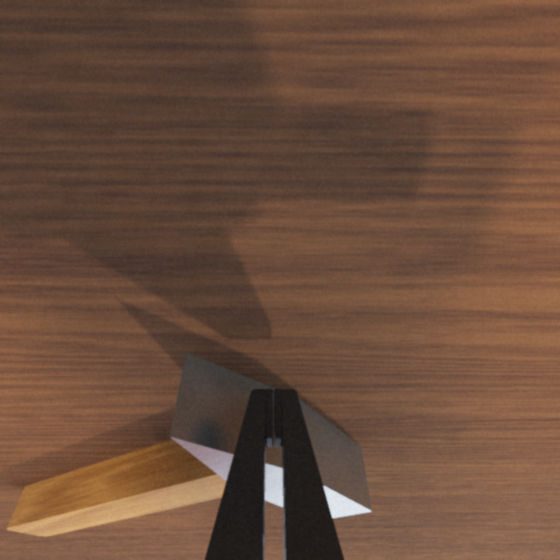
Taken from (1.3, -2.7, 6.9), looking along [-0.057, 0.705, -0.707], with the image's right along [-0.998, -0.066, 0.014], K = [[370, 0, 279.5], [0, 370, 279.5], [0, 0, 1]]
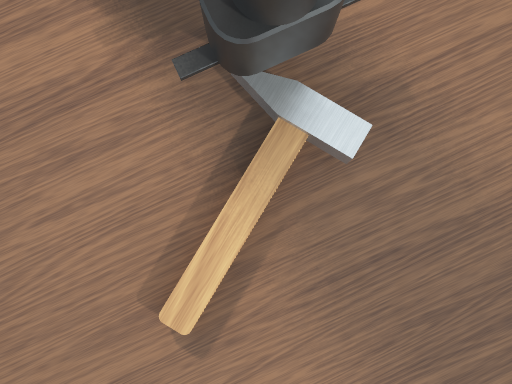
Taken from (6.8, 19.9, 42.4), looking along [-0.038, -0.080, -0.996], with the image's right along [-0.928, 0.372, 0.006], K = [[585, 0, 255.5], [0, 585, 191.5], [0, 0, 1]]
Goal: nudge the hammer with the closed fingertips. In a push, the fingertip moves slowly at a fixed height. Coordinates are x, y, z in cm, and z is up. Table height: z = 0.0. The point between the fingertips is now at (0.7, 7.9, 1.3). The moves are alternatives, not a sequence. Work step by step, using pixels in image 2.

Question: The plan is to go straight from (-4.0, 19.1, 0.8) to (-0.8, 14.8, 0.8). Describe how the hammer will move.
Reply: Center of mass: (300, 124)
Path: (388, 176) to (323, 138)
Looking along the push, its line passes 0.1 cm right of the center of mass.
That leaves almost no lever to turn it.
Answer: It slides along with almost no turn.

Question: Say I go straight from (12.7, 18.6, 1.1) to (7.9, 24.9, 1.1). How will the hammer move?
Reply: Center of mass: (300, 124)
Path: (167, 257) to (264, 316)
Looking along the push, its line passes 12.9 cm right of the center of mass.
Pushing on the right turns it counterclockwise.
Answer: It slides, and turns counterclockwise by about 30° (seen from above).

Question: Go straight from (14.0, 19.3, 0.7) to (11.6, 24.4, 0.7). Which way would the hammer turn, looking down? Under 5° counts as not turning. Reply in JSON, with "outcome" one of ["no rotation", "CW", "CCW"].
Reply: Center of mass: (300, 124)
Path: (154, 274) to (213, 329)
Looking along the push, its line passes 14.8 cm right of the center of mass.
Pushing on the right turns it counterclockwise.
Answer: {"outcome": "CCW"}
